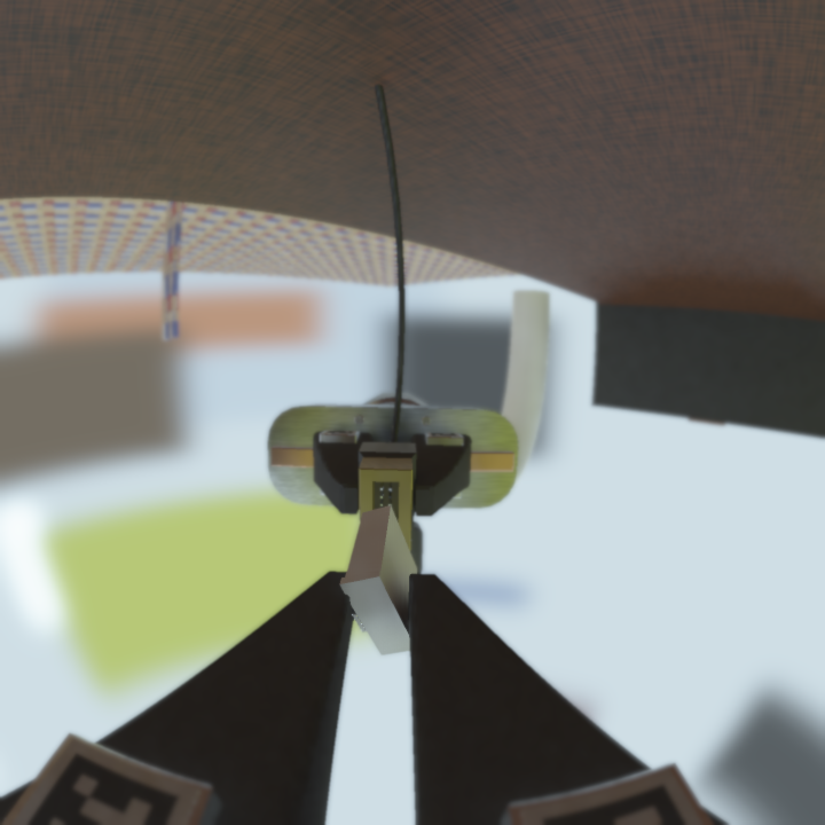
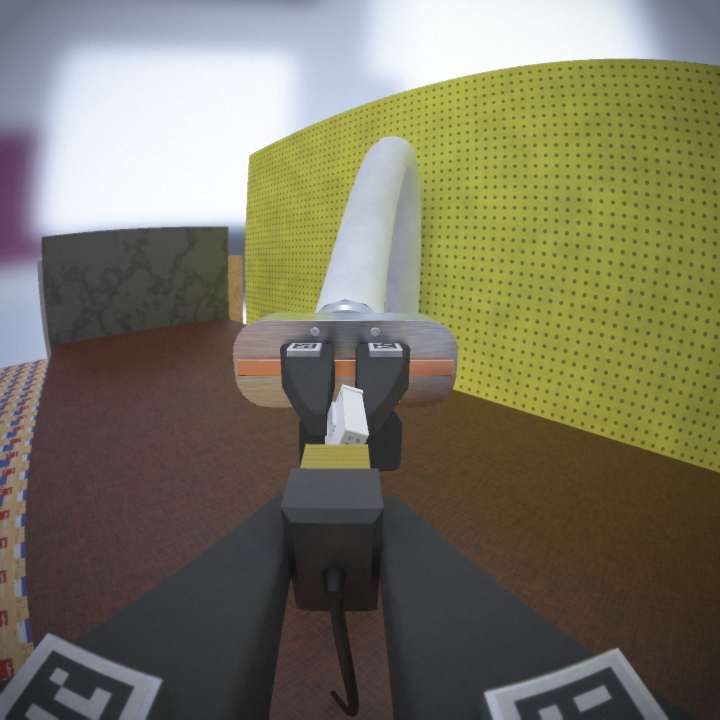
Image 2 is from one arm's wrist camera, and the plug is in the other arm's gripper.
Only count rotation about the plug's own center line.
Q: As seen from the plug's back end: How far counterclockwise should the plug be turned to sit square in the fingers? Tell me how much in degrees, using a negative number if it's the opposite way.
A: -20
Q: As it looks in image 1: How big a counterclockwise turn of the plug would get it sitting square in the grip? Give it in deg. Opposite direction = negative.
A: -20
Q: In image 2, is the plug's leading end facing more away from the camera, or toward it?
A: toward
